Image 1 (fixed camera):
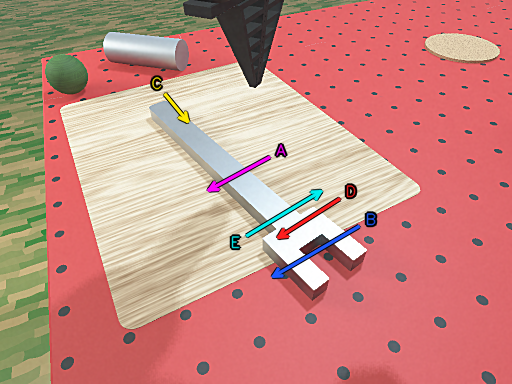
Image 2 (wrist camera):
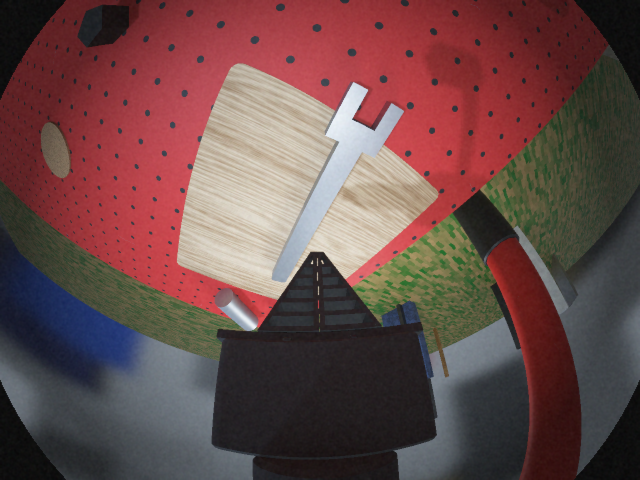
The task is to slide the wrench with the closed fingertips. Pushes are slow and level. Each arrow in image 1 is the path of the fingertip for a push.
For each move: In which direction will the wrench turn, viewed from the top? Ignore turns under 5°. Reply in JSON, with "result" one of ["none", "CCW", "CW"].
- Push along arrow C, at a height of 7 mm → {"result": "none"}
